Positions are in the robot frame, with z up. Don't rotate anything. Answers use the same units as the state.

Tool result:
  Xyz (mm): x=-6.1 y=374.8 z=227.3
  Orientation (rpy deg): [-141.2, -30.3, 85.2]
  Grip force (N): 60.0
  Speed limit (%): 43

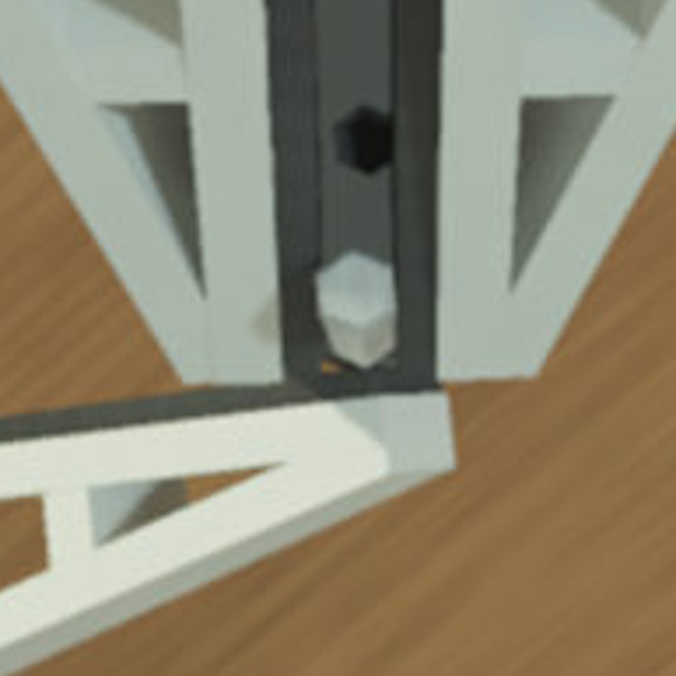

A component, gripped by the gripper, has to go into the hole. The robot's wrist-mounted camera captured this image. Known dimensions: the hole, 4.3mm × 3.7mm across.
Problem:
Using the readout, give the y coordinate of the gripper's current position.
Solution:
374.8 mm
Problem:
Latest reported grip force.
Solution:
60.0 N
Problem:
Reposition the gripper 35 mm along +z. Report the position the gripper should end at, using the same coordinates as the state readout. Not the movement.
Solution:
x=-6.1 y=374.8 z=262.3
